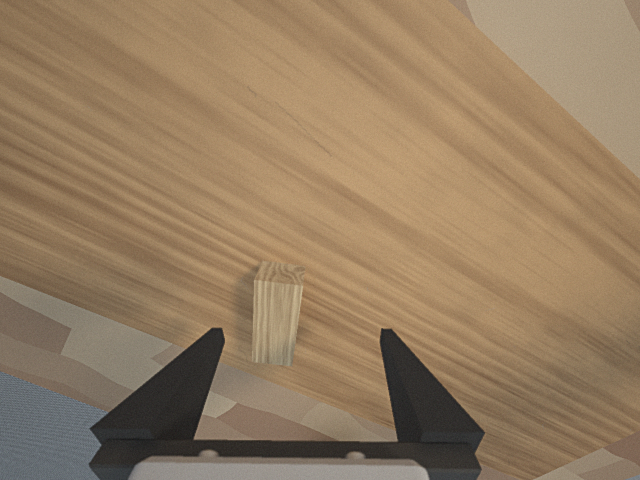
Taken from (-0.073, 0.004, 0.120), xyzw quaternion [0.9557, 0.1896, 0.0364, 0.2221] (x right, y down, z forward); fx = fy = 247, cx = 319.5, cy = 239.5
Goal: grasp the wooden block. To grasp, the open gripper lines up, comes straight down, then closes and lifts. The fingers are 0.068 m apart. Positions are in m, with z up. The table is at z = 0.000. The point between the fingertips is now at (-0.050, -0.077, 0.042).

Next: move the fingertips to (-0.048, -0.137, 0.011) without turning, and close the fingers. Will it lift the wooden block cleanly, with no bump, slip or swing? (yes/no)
no
